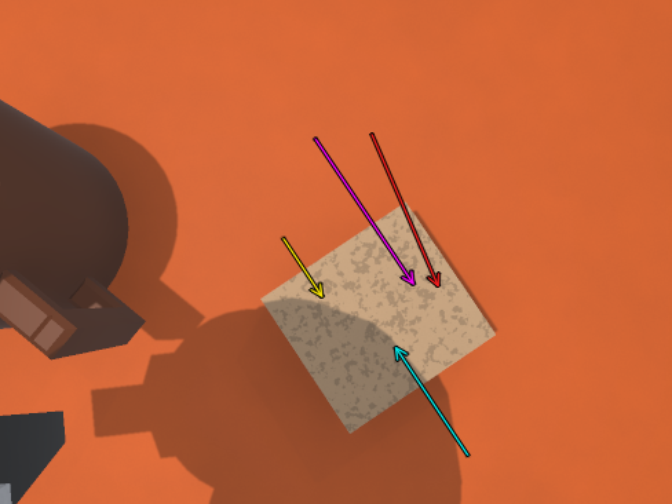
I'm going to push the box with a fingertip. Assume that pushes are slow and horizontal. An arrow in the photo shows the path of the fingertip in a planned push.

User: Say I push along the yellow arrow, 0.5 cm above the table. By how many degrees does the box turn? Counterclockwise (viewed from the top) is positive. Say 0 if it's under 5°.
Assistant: 13
